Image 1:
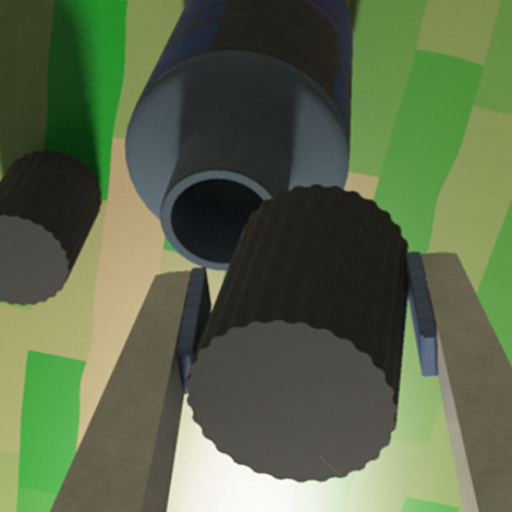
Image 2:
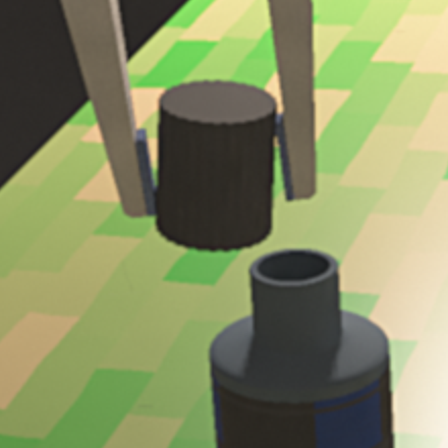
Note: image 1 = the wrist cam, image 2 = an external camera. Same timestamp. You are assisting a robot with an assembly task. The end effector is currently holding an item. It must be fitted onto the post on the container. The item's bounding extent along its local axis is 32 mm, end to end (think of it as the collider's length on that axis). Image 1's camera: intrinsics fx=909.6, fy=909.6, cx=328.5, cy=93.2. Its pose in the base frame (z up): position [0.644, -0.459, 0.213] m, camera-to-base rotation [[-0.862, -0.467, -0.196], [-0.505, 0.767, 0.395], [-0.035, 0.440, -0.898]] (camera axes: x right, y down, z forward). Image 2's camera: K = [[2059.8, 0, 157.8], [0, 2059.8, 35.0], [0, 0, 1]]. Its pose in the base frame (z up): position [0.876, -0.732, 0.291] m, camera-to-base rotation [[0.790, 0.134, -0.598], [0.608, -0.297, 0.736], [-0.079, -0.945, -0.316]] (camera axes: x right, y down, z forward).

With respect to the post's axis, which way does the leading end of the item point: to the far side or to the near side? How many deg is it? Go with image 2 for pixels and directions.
Far side, 1 degree

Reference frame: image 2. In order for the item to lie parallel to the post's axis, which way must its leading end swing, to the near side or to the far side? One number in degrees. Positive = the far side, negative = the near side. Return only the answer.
-1

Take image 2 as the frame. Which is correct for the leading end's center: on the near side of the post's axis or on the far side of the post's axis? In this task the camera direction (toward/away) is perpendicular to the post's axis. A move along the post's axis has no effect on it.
Far side

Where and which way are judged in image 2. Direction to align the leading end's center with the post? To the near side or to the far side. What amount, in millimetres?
Near side, 1.1 mm

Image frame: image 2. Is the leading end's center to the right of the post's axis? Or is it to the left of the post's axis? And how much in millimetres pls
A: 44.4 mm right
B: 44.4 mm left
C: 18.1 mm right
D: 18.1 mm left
D

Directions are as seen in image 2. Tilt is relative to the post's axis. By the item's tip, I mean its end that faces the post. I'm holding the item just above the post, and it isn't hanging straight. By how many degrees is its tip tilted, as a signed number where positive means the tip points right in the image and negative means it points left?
-6°

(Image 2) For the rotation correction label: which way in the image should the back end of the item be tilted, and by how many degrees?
Left, 6°
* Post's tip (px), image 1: (221, 222)
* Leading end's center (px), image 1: (324, 258)
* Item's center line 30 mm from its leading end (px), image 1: (292, 395)
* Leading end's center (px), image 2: (213, 227)
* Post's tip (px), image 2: (293, 266)
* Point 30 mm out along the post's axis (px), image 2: (286, 147)
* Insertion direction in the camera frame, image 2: [0.08, 0.95, 0.32]
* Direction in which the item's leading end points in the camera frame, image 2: [-0.02, 0.94, 0.33]
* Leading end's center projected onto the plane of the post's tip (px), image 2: (216, 269)
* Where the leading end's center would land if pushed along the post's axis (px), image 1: (327, 219)
